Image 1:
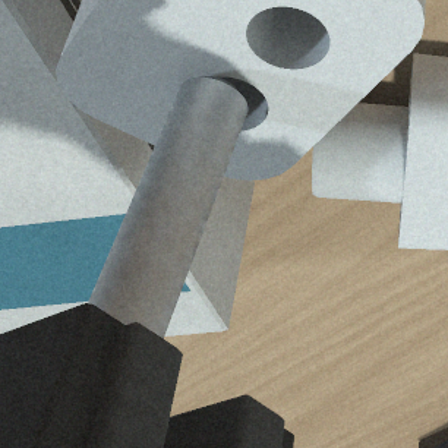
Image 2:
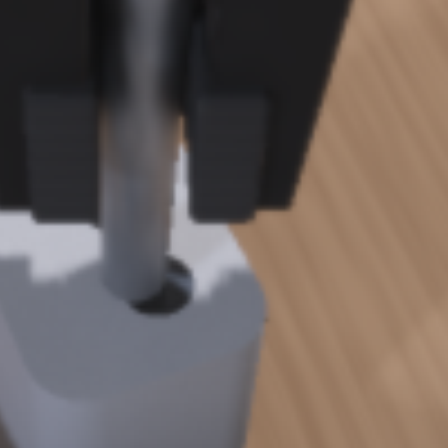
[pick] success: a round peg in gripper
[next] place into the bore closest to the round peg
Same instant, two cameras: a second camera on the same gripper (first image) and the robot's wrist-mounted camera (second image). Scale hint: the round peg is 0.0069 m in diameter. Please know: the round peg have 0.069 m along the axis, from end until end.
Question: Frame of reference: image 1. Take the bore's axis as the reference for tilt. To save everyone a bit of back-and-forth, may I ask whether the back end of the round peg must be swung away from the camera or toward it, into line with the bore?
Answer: Toward
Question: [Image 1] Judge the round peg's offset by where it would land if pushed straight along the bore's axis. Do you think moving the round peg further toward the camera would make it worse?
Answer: Yes
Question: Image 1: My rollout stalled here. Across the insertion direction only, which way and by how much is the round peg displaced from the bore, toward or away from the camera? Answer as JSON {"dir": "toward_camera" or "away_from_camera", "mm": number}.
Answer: {"dir": "toward_camera", "mm": 2.2}
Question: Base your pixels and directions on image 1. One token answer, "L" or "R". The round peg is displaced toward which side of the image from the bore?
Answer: L
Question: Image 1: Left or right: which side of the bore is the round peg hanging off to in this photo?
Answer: left
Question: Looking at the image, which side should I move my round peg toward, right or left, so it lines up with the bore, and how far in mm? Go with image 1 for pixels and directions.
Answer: Right, 1.4 mm
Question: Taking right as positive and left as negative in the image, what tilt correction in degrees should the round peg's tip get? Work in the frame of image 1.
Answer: -7.0°
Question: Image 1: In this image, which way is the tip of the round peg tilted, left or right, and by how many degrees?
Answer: Right, 7.0 degrees
